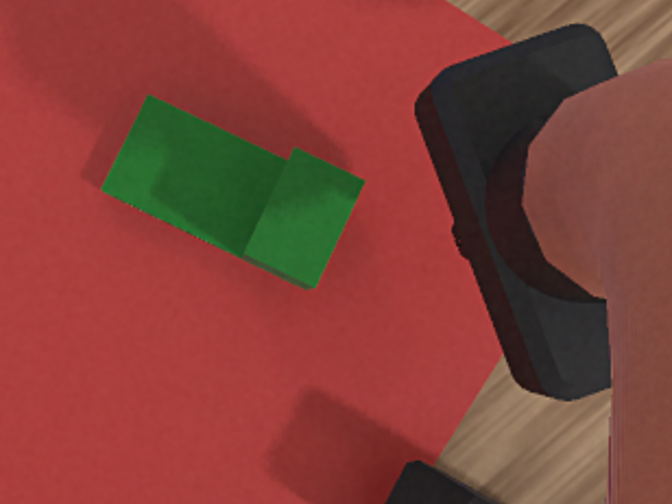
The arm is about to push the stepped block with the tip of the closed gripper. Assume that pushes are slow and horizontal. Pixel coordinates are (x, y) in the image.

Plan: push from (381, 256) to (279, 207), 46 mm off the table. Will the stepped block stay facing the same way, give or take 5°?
Yes
